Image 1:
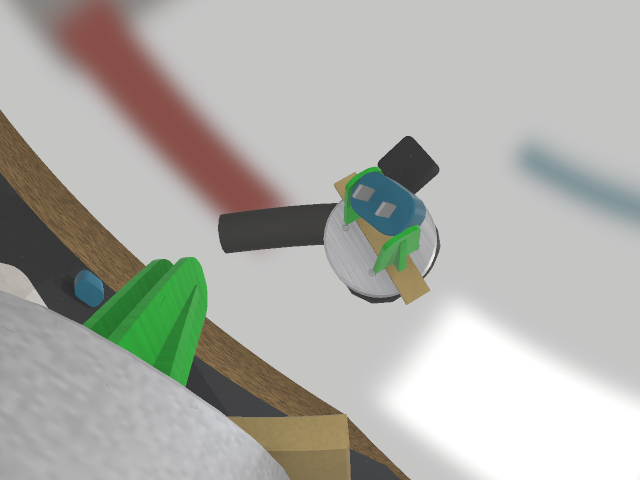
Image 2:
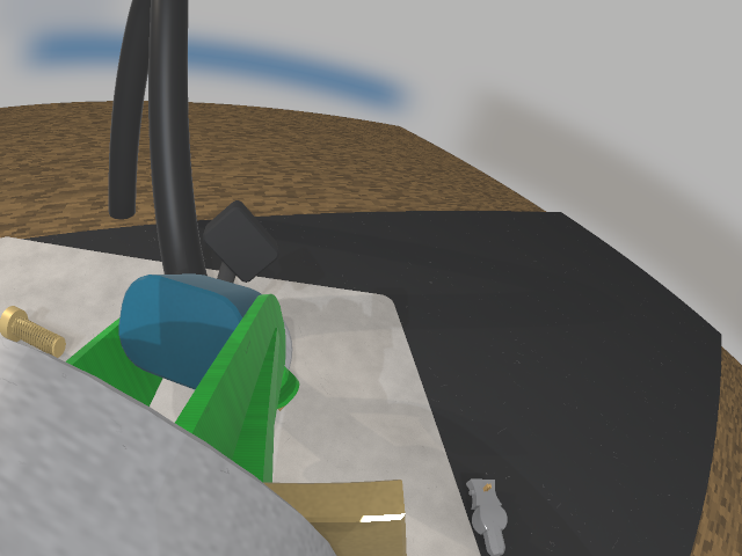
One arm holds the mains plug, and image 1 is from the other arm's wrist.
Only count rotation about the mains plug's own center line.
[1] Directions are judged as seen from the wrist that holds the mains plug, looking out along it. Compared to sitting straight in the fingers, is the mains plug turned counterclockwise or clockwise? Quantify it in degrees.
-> Clockwise, 19°
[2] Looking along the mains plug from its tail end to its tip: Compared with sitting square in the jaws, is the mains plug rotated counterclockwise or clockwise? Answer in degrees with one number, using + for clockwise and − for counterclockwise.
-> 19
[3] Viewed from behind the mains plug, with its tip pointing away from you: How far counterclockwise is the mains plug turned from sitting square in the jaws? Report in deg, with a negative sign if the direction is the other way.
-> -19
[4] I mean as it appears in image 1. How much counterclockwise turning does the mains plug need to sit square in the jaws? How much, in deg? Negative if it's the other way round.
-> -19
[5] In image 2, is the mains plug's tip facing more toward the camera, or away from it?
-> Away
